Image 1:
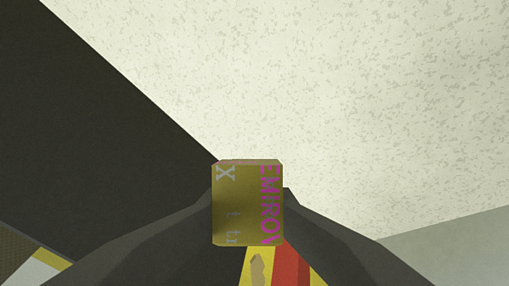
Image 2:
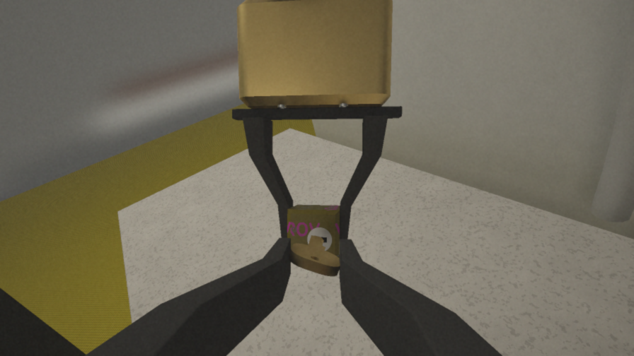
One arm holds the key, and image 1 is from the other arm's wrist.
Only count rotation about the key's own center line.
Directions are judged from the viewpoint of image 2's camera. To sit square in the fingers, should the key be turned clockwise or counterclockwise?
Counterclockwise
